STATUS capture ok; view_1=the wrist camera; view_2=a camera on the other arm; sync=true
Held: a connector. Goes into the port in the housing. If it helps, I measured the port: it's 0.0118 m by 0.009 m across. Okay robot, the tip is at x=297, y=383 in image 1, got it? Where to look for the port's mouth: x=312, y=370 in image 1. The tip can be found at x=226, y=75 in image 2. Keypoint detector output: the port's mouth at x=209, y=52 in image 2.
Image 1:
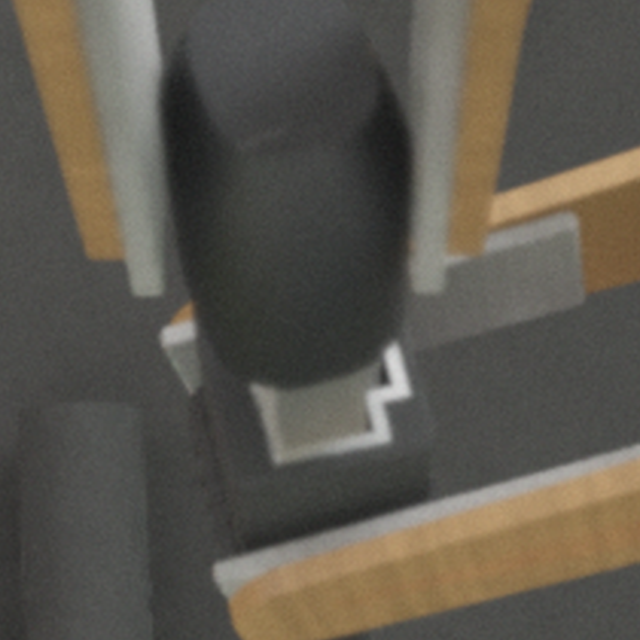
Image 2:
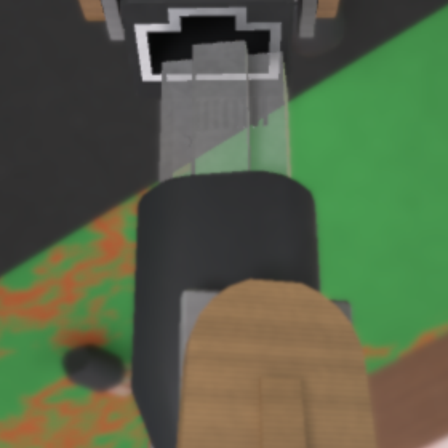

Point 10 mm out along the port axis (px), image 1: x=310, y=305
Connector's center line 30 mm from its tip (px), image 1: x=286, y=154
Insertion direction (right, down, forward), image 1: [-0.01, 0.34, 0.94]
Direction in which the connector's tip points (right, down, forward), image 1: [-0.01, 0.34, 0.94]
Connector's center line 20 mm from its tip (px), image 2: x=228, y=256
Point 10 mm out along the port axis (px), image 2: x=209, y=137
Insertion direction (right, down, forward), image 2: [-0.02, -0.88, 0.48]
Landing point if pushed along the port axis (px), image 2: x=226, y=61
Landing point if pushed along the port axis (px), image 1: x=297, y=393

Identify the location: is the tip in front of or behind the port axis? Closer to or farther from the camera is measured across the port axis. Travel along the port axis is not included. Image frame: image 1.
In front

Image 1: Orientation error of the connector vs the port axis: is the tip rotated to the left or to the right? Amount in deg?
0 deg

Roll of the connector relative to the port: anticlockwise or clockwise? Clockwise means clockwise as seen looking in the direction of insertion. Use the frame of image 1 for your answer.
Anticlockwise

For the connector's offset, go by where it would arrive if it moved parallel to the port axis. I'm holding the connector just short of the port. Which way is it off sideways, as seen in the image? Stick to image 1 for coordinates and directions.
Left.

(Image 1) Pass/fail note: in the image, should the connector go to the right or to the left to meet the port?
To the right
